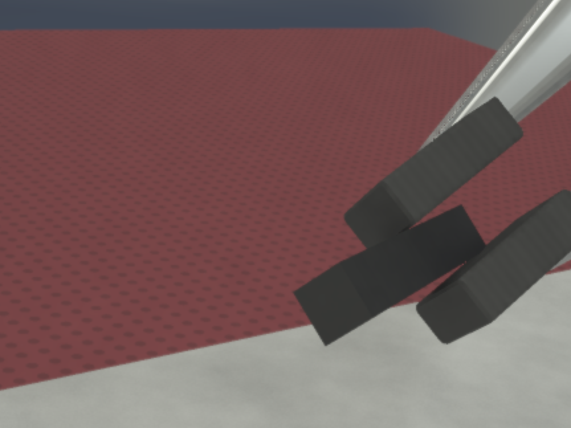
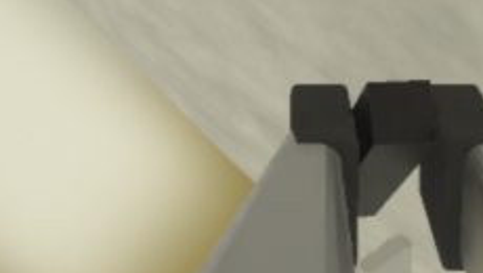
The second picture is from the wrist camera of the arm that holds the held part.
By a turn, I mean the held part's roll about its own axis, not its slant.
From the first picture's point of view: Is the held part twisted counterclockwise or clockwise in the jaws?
Clockwise
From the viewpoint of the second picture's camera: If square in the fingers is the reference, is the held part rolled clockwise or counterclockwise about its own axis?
Counterclockwise
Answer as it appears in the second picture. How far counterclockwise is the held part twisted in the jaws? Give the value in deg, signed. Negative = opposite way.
+5
